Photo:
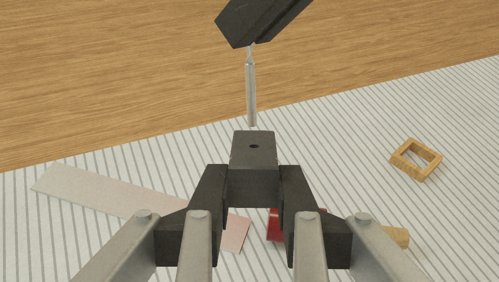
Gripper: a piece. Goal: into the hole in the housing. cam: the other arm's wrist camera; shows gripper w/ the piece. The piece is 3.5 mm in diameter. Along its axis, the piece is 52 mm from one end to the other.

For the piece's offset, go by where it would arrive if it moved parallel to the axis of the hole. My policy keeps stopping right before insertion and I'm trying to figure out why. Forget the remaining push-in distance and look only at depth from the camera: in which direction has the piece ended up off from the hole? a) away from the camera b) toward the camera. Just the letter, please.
b

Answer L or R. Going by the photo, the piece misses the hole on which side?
L

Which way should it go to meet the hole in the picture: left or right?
Right

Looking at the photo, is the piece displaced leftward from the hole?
Yes

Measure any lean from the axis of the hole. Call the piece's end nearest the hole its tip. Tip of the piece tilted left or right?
Right

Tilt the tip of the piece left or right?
Left

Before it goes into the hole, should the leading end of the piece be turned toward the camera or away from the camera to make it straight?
toward

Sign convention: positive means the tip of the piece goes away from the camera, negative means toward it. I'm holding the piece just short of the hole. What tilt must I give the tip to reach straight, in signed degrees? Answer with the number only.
-5.1
